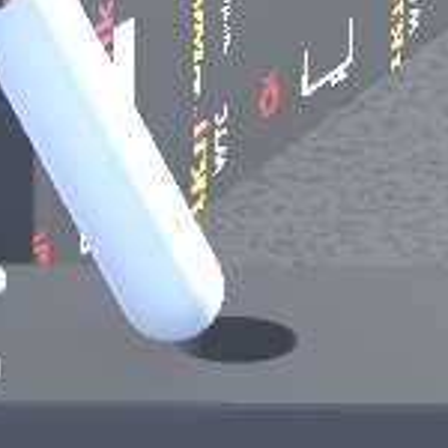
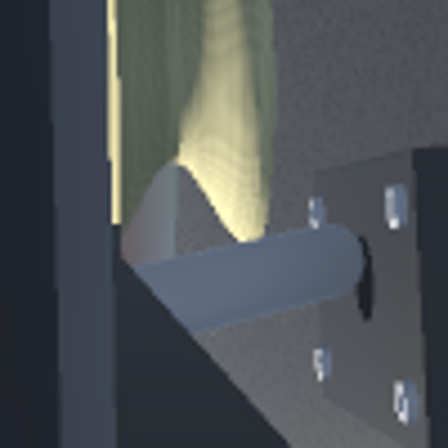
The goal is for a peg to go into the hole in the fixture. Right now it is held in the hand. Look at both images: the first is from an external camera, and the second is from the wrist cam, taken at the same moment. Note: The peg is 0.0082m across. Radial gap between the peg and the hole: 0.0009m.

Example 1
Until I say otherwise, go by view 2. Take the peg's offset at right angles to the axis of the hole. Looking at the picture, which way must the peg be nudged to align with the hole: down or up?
Down

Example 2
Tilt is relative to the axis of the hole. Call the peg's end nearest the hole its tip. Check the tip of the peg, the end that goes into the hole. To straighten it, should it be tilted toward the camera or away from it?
Toward the camera

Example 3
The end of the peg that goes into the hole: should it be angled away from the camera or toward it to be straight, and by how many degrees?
Toward the camera, 28°

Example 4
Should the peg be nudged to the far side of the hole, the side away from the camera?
Yes

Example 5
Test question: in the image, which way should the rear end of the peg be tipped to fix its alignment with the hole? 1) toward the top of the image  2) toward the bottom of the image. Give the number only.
1

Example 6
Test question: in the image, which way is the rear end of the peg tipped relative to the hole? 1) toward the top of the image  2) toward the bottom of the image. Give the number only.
2
